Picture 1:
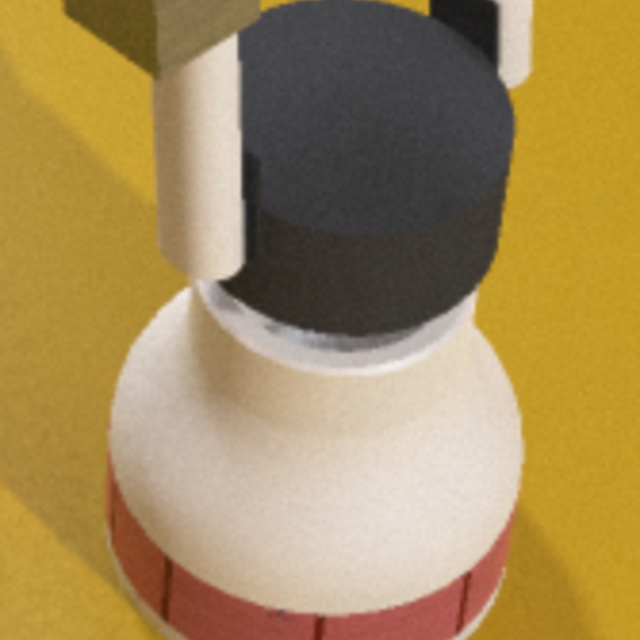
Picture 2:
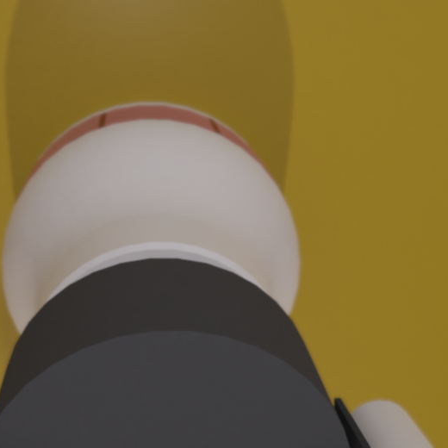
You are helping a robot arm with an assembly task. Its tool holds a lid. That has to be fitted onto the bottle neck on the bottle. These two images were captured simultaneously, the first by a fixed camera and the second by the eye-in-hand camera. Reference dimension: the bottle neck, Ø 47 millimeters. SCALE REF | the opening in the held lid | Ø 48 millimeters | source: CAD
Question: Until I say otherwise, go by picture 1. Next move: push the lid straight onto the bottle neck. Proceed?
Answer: Yes. It's lined up and straight, so guide it straight on.
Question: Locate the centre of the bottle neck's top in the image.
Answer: (336, 260)
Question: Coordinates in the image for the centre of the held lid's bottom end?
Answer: (340, 214)
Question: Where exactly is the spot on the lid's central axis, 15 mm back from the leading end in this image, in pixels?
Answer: (347, 151)
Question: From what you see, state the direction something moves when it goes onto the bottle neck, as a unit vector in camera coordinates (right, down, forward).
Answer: [-0.02, 0.77, 0.64]
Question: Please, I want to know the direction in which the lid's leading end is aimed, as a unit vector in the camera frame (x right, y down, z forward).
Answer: [-0.02, 0.77, 0.64]
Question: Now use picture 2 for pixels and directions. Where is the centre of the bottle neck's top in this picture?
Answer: (159, 364)
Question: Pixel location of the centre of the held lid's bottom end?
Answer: (160, 400)
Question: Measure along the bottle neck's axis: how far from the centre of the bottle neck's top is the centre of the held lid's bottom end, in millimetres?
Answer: 11 mm
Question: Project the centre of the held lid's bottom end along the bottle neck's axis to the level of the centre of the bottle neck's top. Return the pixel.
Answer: (158, 364)
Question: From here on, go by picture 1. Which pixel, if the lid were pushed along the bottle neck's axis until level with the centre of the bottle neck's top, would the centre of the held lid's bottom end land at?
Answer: (335, 261)
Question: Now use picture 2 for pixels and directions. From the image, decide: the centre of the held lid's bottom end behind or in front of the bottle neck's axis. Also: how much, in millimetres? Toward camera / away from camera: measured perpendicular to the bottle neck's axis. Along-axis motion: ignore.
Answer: 0 mm
